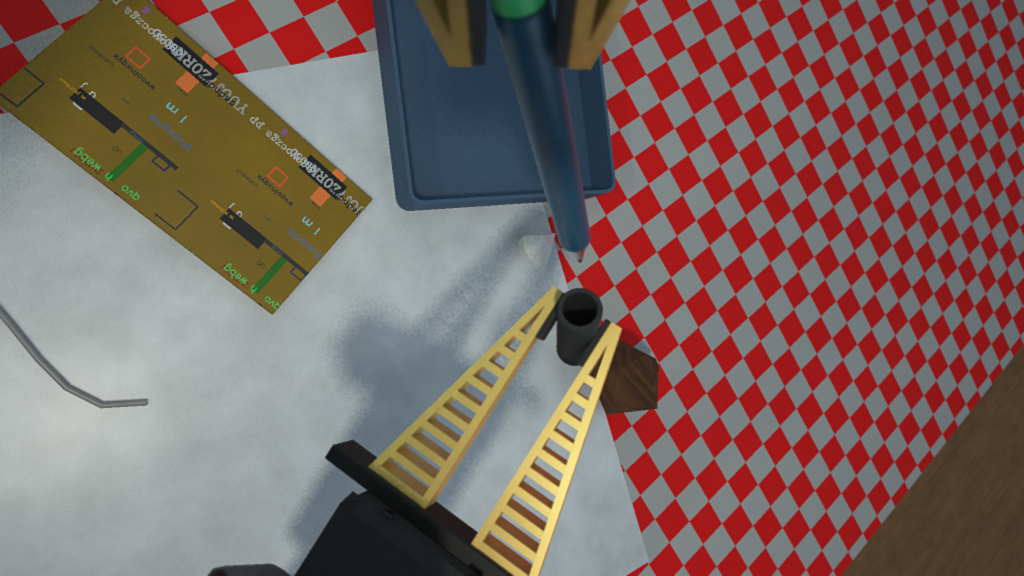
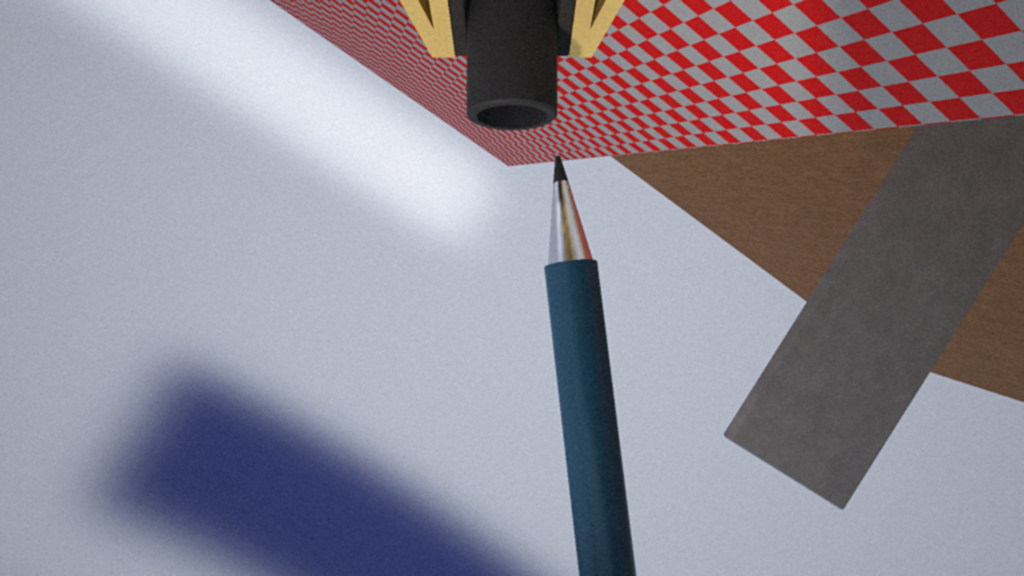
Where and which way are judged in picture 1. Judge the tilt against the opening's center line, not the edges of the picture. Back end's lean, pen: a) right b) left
b

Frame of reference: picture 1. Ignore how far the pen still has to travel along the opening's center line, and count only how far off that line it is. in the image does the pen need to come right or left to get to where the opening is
right

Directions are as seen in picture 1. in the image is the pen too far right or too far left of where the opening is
too far left

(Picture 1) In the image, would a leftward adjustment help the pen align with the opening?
No

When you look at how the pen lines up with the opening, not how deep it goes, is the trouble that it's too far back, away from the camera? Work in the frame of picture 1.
Yes

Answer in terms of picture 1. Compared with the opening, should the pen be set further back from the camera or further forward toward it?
Further forward
